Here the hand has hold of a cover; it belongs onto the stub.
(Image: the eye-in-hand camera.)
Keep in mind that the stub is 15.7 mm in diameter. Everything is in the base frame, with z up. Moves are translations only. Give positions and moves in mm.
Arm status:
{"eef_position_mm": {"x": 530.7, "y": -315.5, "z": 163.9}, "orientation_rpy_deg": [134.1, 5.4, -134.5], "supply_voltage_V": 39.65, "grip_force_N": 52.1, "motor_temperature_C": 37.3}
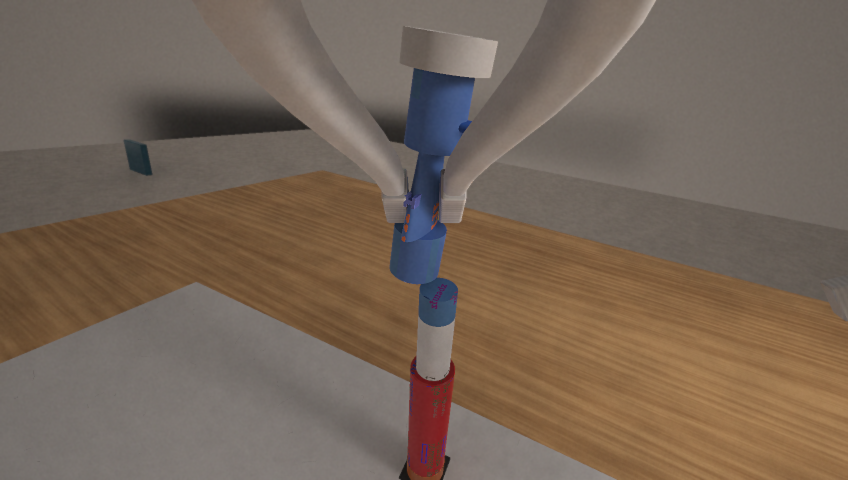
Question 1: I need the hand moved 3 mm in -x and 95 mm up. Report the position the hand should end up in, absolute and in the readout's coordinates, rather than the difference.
{"x": 527.7, "y": -315.5, "z": 258.9}
